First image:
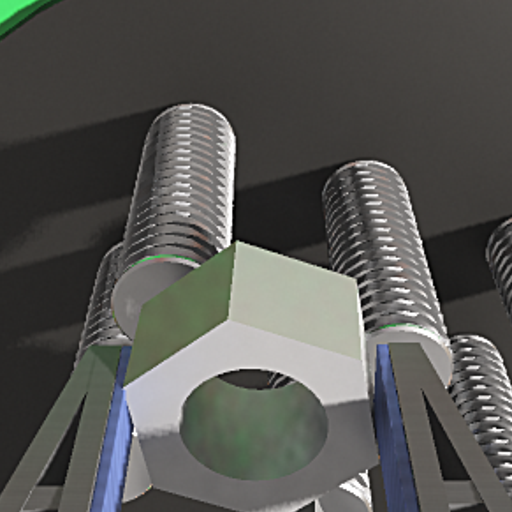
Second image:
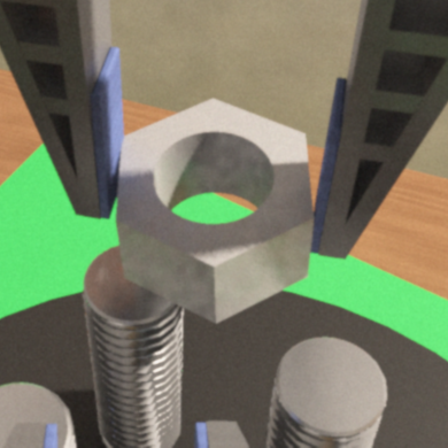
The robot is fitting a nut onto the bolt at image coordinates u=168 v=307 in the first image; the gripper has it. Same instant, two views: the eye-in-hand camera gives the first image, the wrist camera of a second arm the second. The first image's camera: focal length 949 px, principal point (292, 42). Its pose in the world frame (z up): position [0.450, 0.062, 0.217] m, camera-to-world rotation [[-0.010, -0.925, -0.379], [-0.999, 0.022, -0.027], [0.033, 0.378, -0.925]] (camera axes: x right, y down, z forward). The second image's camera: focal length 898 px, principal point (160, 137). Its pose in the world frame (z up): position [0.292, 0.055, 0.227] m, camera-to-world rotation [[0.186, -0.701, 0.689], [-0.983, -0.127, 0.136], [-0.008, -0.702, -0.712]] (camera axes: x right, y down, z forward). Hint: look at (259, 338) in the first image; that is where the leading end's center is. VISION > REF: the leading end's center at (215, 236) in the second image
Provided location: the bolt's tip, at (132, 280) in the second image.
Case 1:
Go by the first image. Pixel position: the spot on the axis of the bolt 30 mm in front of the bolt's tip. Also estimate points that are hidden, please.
(143, 493)
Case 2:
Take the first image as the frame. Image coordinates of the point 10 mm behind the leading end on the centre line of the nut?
(255, 401)
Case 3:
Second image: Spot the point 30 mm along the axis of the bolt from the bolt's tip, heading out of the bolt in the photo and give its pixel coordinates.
(125, 144)
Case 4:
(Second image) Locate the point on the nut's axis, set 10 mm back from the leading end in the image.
(214, 192)
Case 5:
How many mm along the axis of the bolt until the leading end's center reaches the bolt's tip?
10.1 mm
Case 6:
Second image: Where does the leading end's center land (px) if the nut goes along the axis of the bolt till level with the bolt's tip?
(212, 277)
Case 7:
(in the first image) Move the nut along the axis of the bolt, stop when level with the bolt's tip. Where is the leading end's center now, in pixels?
(259, 287)
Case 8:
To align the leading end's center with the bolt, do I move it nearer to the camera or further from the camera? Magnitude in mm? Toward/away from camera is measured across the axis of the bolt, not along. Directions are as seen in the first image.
4.0 mm further
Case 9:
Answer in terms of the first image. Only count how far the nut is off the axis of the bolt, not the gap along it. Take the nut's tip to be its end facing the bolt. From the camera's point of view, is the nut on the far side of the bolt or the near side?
The near side
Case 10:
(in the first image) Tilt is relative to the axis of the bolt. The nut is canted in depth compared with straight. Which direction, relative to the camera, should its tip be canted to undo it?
Away from the camera
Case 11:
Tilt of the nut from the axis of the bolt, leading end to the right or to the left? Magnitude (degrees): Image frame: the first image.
2 deg right
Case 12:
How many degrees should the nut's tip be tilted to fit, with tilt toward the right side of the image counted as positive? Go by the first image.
-2°
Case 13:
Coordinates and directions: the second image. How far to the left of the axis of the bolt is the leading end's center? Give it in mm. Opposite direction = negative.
-12.3
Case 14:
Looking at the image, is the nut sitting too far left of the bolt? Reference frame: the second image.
No
